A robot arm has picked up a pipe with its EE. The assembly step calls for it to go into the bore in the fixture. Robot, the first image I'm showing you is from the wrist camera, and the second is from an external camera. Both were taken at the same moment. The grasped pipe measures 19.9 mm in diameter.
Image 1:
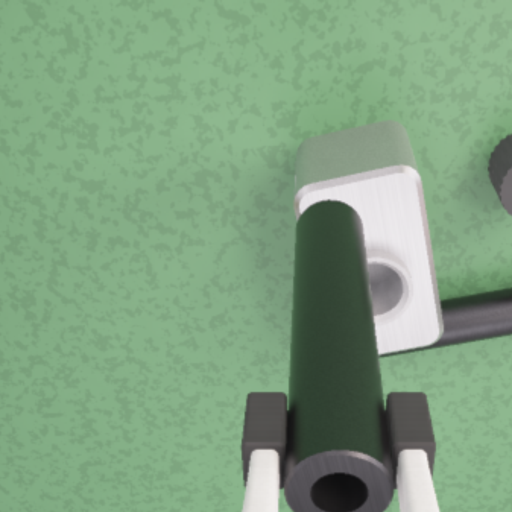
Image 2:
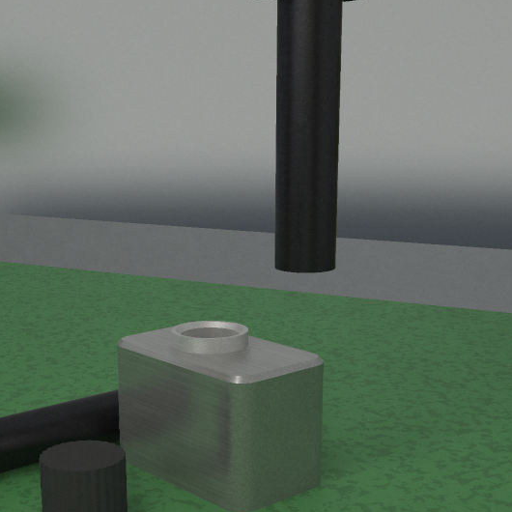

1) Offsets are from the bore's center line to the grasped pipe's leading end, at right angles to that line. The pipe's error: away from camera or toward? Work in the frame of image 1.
Toward the camera.
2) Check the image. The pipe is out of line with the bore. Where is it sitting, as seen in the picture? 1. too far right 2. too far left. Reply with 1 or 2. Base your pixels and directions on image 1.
2
